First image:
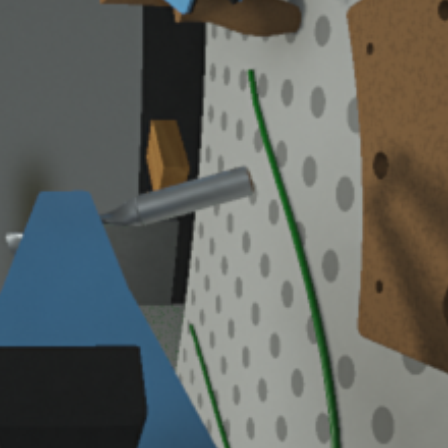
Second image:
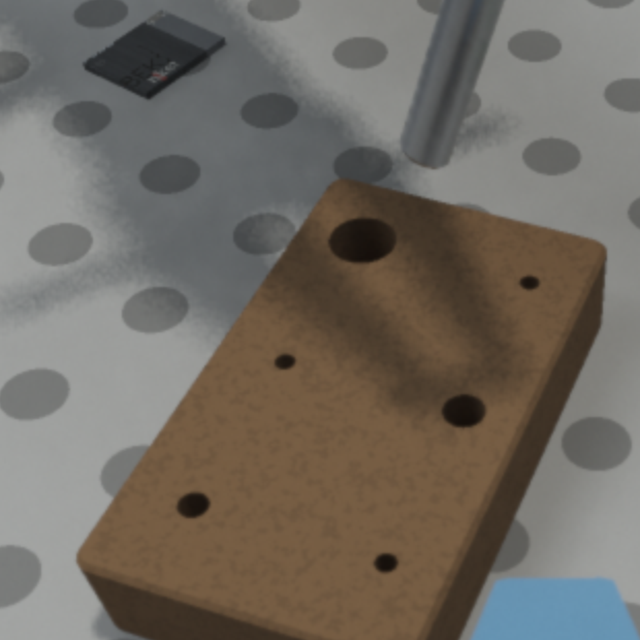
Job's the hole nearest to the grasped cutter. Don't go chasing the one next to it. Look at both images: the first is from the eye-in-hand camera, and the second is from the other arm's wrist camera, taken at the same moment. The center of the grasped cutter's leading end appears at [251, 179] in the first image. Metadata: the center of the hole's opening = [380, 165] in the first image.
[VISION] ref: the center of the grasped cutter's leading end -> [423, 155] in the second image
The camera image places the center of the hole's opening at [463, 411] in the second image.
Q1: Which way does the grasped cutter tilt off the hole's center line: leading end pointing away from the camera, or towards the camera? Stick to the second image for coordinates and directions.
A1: Towards
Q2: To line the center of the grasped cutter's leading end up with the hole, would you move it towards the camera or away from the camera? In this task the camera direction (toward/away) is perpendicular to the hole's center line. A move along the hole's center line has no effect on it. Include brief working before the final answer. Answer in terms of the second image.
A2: The second image: leading end at [423, 155], hole at [463, 411]
The first image: leading end at [251, 179], hole at [380, 165]
Let g be the gap along the axis, d the offset away from the second image's camera, and s the offset to the right in the second image
s ≈ -3.5 mm
In the second image it looks 40.7 mm out along the axis: 0.68 g + 0.73 d + 0.01 s = 40.7
In the first image it looks 35.8 mm out along the axis: 0.79 g - 0.32 d + 0.52 s = 35.8
Solving: g = 51.0 mm, d = 8.3 mm
So: Towards
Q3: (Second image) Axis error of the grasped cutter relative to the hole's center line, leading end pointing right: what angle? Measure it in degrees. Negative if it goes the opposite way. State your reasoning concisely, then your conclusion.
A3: Leading end at [423, 155]
20 mm back along its center line: [462, 33]
If it were straight, that would be at [411, 33]
The difference has a component of 50.9 px right
At about 6.76 px/mm, that's 50.9 / 6.76 = 7.5 mm
Its tail end leans asin(7.5 / 20) = 22° that way, so its leading end points left
So: -22
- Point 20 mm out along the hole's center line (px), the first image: [331, 163]
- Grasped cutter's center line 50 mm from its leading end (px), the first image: [82, 226]
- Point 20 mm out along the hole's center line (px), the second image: [458, 335]
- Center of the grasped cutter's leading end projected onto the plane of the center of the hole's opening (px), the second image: [443, 381]
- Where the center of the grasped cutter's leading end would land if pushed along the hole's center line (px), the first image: [393, 182]
